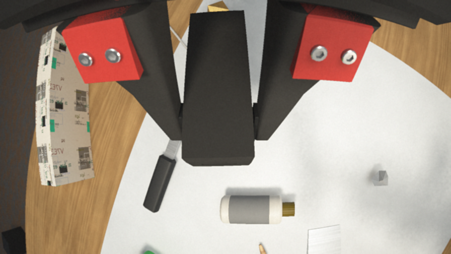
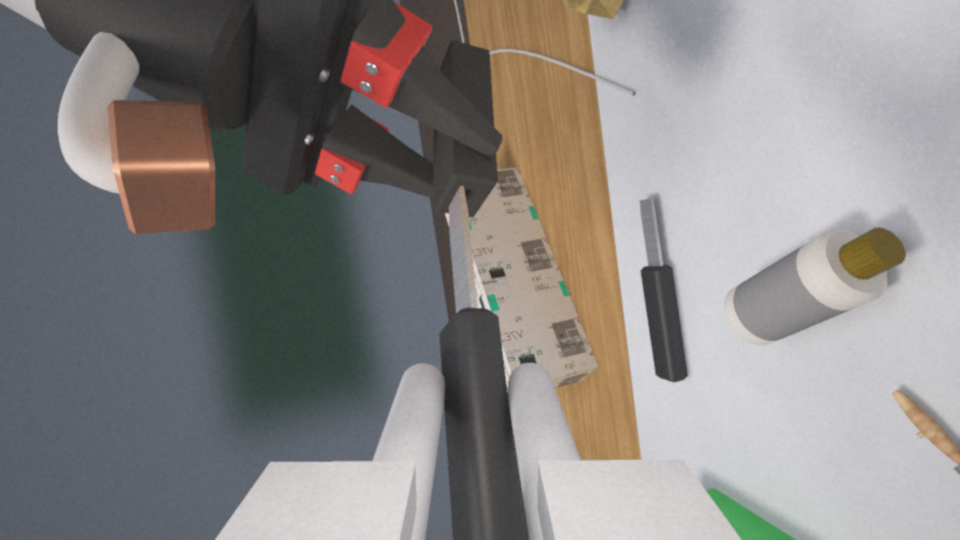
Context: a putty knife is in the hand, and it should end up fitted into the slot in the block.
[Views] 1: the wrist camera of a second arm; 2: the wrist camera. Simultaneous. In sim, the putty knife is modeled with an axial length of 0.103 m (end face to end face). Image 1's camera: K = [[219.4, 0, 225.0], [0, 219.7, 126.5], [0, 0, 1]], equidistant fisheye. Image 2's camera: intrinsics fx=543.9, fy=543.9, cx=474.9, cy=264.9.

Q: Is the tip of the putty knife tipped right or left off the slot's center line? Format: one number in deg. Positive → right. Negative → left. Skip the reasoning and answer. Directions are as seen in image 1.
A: -1
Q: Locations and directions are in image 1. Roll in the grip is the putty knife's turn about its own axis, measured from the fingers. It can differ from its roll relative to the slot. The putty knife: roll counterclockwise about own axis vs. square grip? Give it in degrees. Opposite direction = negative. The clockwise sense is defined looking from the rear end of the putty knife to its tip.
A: -20
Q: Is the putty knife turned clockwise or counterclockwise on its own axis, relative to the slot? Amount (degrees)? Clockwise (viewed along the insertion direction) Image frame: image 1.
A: Counterclockwise, 1 degree
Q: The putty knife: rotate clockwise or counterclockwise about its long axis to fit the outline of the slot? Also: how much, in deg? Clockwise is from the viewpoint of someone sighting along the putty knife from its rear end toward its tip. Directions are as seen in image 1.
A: Clockwise, 1 degree
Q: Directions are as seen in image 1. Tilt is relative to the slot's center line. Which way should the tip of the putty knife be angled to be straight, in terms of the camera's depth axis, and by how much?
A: Away from the camera, 3°
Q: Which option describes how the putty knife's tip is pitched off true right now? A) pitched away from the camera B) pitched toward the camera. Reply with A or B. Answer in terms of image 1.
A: B
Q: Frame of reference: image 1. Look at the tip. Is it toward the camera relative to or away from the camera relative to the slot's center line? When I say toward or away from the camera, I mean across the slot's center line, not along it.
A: Toward
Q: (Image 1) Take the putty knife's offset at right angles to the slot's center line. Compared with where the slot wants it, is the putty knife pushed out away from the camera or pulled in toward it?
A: Pulled in
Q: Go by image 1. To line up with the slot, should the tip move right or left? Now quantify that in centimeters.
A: Left, 3.45 cm
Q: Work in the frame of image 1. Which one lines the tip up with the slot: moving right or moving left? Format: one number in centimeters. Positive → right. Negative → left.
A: -3.45
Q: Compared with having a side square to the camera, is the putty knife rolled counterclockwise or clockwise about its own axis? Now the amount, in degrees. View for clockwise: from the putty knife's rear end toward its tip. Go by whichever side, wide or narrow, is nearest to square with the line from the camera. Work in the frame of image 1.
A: Clockwise, 22 degrees
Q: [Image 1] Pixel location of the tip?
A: [324, 227]
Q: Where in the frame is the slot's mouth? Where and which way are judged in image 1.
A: [219, 164]
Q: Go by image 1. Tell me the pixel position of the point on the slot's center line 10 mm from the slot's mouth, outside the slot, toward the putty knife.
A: [219, 191]
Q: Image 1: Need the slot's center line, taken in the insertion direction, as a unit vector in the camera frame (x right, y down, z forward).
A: [-0.02, -0.96, 0.28]
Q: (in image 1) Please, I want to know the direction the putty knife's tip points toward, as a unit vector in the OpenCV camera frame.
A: [-0.04, -0.97, 0.23]
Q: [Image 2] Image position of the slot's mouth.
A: [464, 199]
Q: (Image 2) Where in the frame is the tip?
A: [456, 196]
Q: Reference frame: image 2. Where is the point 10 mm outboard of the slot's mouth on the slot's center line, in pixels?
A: [465, 223]
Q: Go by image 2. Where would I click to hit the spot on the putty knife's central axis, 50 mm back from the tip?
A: [471, 365]
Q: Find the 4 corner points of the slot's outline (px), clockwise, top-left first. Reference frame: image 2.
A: [466, 189], [475, 190], [463, 209], [454, 208]
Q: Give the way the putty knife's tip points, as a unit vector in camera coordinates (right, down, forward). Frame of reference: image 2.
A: [-0.09, -0.89, 0.45]
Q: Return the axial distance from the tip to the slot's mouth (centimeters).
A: 2.30 cm
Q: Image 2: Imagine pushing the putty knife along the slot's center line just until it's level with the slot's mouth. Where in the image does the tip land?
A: [454, 134]
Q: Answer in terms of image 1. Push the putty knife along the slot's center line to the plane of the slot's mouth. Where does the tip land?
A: [320, 154]
